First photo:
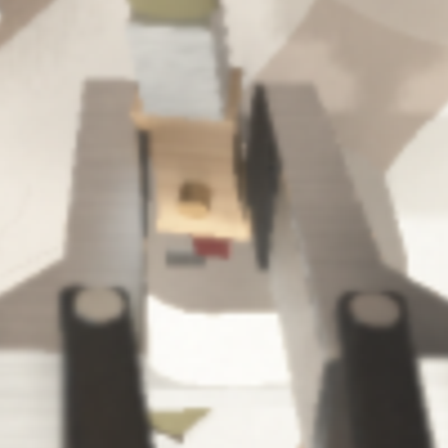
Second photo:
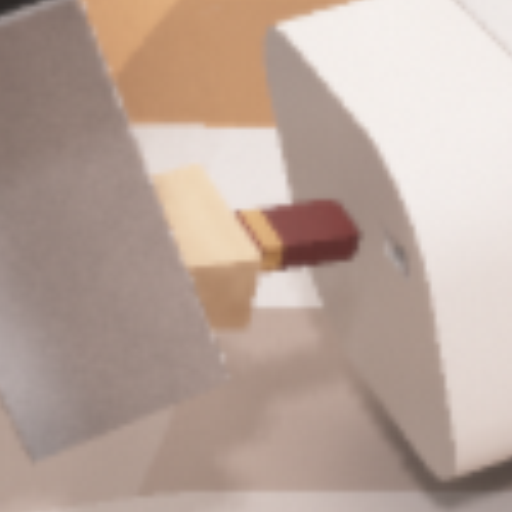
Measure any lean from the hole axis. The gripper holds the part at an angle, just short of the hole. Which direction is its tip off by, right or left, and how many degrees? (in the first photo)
Right, 6 degrees

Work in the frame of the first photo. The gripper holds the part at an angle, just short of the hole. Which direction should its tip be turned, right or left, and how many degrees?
Left, 6 degrees

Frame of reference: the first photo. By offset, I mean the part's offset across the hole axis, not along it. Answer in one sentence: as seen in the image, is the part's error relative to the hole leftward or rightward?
Its error is rightward.

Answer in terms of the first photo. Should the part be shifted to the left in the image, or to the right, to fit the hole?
It should be shifted to the left.

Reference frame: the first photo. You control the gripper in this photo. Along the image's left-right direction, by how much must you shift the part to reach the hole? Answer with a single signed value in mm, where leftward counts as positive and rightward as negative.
+4.0 mm

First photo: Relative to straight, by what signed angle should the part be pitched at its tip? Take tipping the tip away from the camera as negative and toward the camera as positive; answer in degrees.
+16°
